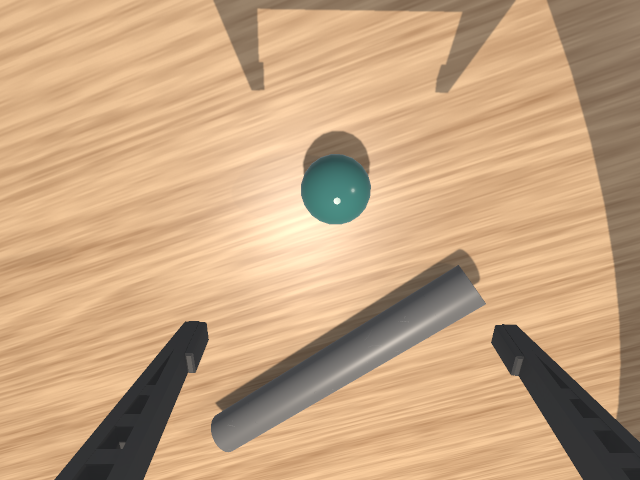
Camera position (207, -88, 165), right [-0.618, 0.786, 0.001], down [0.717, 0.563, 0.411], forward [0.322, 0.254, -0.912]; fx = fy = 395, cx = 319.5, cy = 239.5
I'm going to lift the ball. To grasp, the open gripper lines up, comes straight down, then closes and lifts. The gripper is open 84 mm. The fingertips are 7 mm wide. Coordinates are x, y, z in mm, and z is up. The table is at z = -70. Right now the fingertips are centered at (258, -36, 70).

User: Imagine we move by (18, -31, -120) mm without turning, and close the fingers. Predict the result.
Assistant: A finger hits the ball on the way in.
